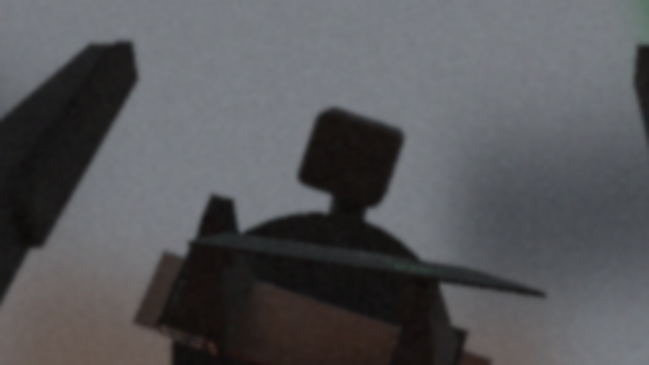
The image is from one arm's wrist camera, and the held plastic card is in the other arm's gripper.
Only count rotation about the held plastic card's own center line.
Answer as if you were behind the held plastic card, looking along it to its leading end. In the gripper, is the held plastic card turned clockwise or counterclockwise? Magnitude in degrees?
10° clockwise
